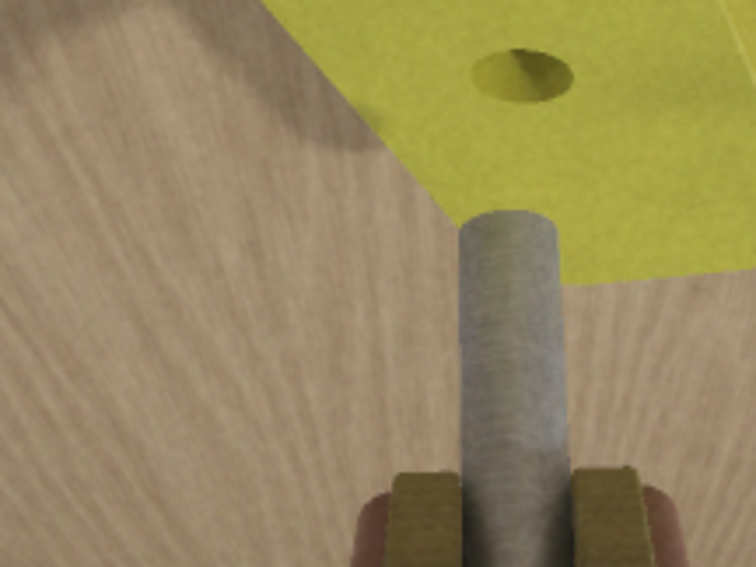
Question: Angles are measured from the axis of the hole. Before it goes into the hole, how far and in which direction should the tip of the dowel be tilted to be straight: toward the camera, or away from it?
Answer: 4° toward the camera

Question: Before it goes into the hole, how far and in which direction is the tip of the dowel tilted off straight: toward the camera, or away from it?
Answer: 4° away from the camera

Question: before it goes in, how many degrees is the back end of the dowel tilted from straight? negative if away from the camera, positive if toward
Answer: +4°

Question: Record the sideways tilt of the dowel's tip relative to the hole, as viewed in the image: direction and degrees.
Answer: Left, 4°

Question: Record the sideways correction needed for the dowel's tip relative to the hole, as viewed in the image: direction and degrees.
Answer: Right, 4°

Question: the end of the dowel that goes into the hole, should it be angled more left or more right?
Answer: right
